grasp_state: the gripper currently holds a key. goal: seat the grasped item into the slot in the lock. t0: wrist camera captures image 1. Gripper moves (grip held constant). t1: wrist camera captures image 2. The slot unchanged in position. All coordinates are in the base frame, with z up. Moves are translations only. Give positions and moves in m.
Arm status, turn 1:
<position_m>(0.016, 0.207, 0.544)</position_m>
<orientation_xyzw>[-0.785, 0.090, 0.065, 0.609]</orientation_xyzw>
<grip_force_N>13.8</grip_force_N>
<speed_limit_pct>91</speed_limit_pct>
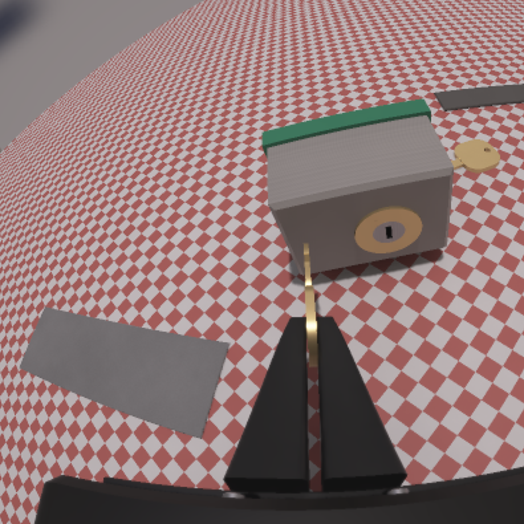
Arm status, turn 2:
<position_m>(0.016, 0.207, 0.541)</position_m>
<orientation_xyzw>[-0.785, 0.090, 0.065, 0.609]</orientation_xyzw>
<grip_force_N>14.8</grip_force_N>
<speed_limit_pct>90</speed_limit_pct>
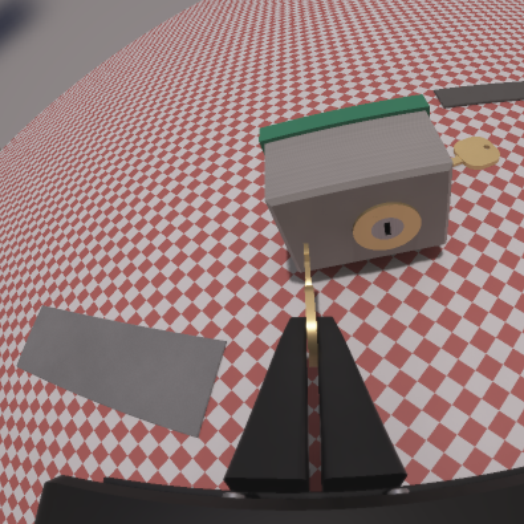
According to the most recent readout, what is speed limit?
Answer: 90%

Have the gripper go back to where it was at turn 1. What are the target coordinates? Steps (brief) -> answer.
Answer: Now at (0.016, 0.207, 0.541)
Move by (0.000, 0.000, 0.003)
x: 0.016 + 0.000 = 0.016
y: 0.207 + 0.000 = 0.207
z: 0.541 + 0.003 = 0.544
=> (0.016, 0.207, 0.544)

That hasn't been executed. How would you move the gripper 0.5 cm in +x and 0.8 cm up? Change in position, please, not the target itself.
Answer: (0.005, 0.000, 0.008)
